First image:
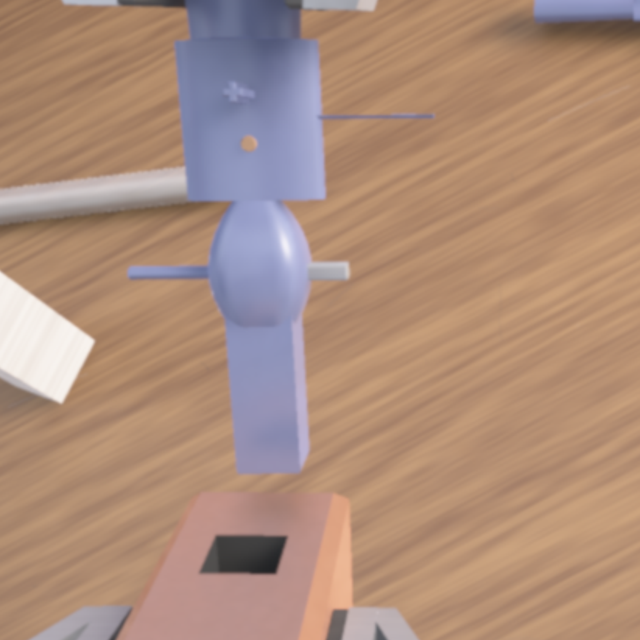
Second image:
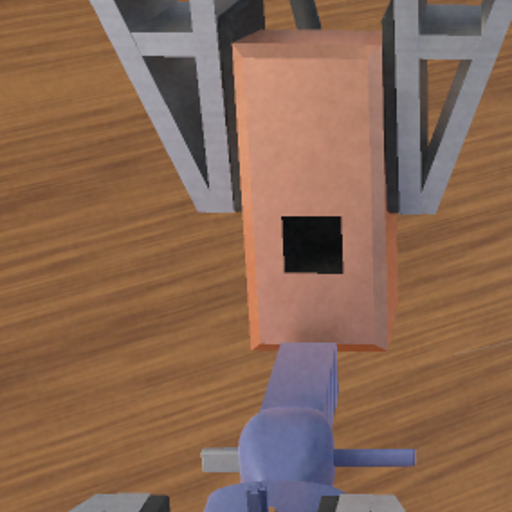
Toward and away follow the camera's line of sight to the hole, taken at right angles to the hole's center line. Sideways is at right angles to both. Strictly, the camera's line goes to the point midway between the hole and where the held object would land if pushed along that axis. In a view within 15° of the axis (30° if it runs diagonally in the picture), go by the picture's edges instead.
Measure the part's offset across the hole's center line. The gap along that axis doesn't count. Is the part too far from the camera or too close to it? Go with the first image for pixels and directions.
Too far from the camera, by 11 mm.
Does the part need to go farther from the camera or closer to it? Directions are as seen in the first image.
Closer to the camera, by 11 mm.
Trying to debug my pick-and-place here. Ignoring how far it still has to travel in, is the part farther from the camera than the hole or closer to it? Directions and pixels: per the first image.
Farther
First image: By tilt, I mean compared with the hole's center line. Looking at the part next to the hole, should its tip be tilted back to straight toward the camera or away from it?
Its tip should be tilted back away from the camera.
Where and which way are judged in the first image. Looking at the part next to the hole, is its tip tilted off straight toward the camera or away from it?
Its tip is tilted off toward the camera.
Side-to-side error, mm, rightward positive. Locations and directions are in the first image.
3 mm
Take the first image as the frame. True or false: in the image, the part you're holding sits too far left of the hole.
False
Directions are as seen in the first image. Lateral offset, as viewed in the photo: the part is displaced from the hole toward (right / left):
Right
